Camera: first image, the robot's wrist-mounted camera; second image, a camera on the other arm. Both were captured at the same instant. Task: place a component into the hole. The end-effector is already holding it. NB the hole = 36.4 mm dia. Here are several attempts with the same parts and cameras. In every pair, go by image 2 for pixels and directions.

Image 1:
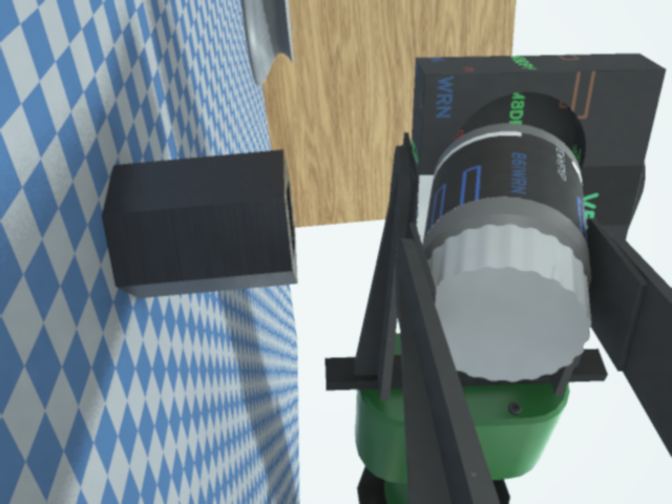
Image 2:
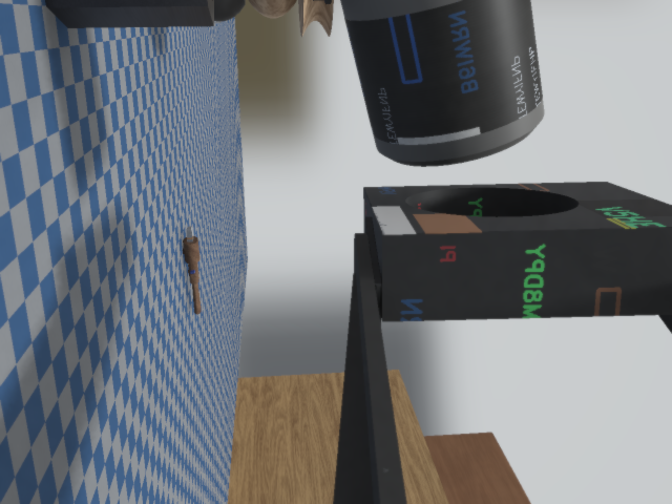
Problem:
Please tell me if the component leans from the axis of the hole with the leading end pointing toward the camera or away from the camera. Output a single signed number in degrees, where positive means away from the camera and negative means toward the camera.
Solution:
15

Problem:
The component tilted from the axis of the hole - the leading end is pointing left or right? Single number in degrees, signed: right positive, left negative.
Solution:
11

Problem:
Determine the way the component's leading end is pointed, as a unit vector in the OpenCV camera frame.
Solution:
[0.26, 0.86, 0.44]

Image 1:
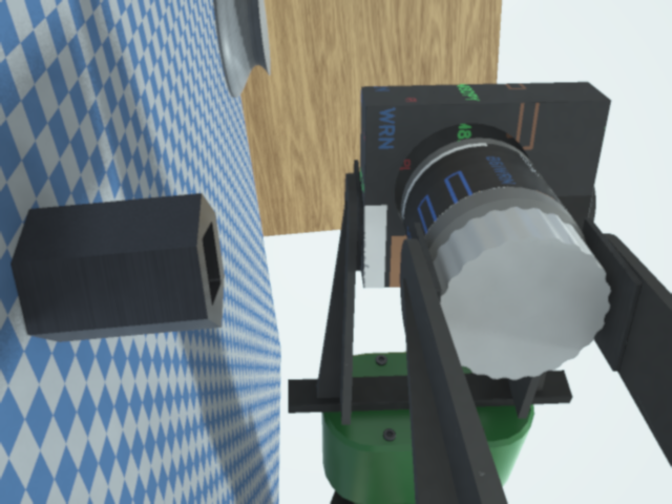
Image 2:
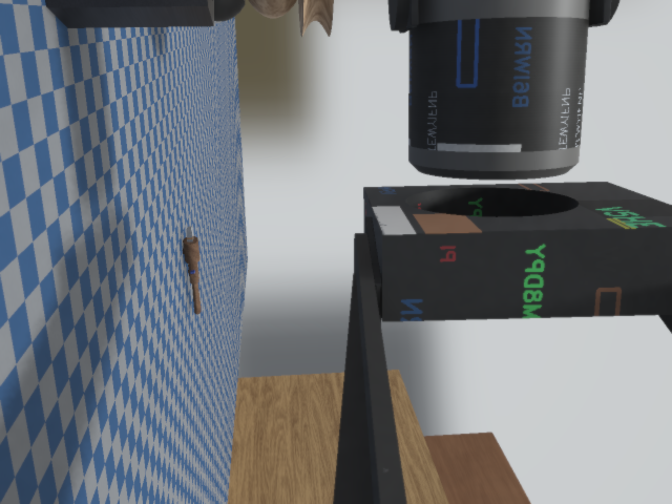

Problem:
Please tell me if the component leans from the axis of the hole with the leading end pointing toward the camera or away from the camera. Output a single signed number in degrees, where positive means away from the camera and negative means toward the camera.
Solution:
0

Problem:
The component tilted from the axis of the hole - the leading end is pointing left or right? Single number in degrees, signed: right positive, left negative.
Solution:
0

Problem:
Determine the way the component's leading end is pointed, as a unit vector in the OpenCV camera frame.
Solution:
[0.02, 0.97, 0.25]

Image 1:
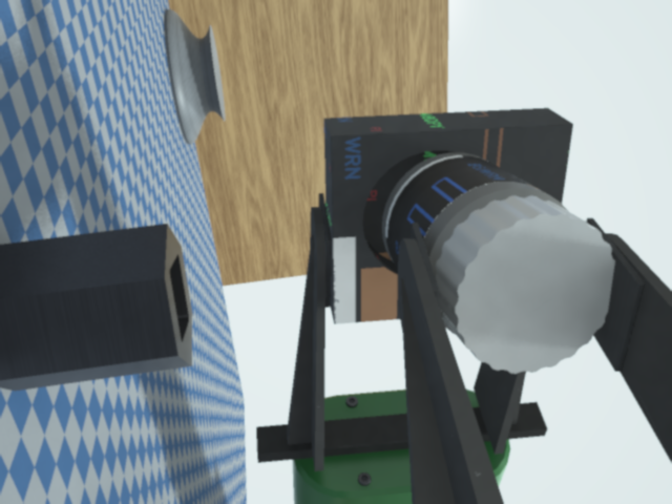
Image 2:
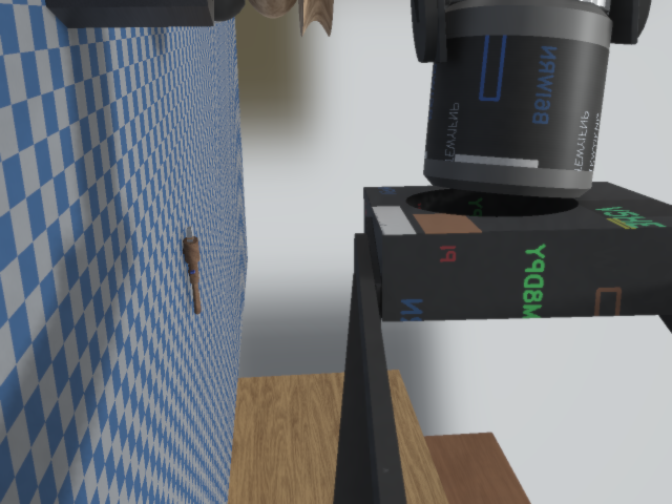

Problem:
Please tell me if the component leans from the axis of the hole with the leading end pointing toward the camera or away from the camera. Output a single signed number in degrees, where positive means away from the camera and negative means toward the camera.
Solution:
-6

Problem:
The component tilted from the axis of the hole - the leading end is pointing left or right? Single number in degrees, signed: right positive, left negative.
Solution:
-4

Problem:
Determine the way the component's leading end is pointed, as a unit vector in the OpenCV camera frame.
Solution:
[-0.07, 0.98, 0.16]

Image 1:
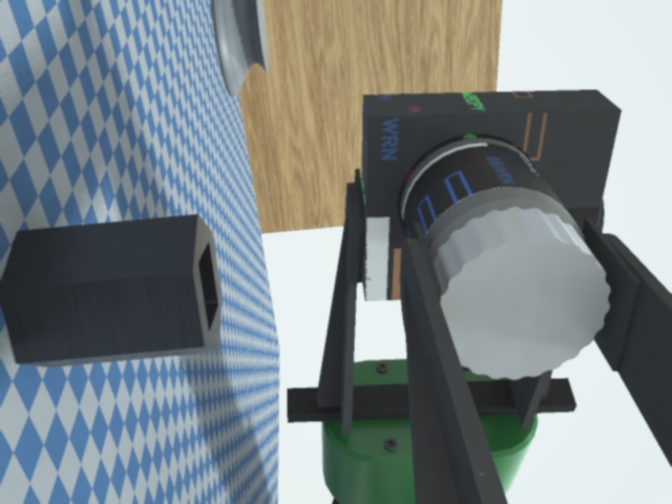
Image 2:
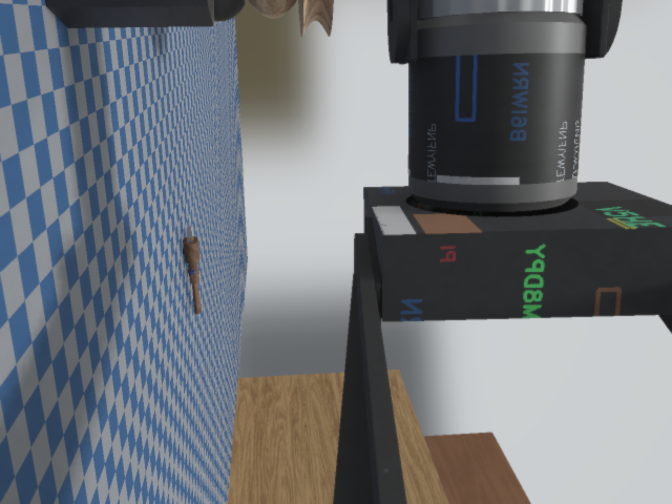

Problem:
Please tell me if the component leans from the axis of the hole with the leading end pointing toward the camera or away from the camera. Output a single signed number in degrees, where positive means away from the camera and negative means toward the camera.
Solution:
-1

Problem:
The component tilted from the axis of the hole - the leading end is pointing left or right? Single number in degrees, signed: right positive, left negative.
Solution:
0

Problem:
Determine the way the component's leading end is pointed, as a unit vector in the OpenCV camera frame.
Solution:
[0.02, 0.97, 0.24]

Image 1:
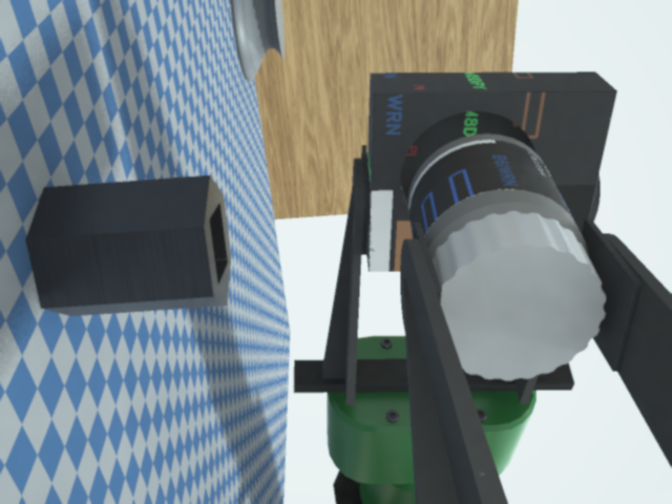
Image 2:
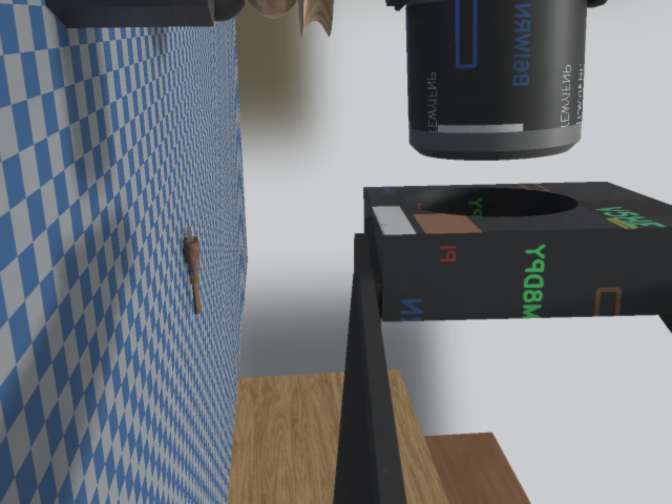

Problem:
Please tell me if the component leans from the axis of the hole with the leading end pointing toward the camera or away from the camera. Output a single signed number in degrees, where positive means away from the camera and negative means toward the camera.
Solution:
2

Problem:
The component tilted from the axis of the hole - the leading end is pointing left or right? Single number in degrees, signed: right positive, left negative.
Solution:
2

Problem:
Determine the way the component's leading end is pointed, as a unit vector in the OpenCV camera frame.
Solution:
[0.06, 0.96, 0.28]

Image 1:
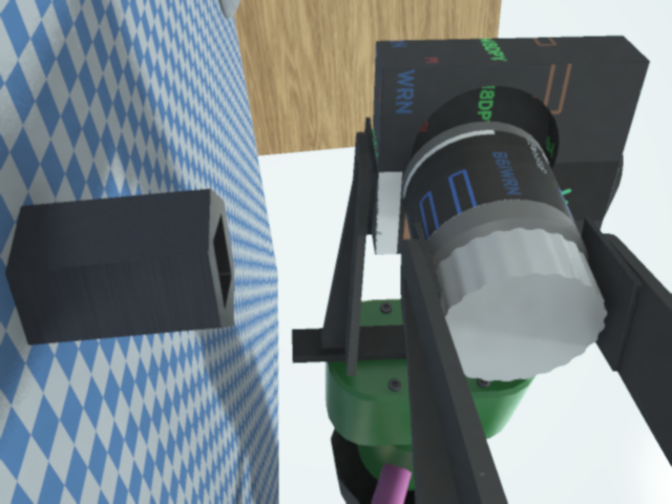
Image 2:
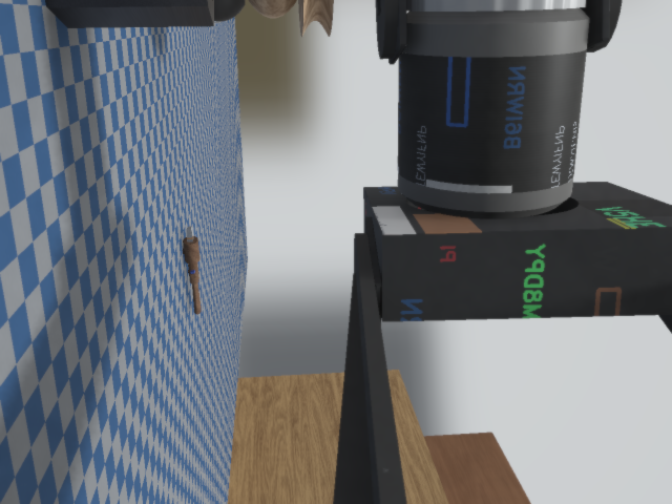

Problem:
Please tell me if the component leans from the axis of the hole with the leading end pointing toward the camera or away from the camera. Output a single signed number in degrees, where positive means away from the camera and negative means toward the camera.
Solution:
6

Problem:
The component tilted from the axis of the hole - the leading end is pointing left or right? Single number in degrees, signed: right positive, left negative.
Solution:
-1

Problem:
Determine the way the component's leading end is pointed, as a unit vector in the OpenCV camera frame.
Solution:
[0.02, 0.94, 0.35]
